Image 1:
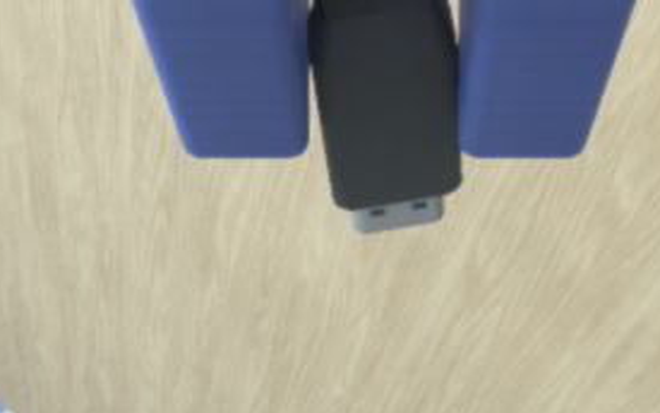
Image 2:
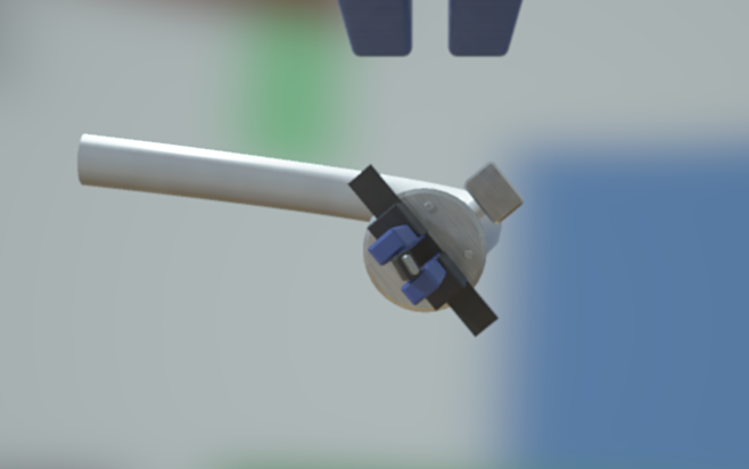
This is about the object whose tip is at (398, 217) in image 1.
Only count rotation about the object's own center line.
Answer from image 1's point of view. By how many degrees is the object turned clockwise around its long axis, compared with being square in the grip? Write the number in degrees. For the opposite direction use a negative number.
-9
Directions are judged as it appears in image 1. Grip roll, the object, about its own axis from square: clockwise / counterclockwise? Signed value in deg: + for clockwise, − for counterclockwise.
-9
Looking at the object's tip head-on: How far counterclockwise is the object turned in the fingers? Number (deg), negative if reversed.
-9
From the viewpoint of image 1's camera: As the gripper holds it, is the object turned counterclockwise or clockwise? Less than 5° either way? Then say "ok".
Counterclockwise
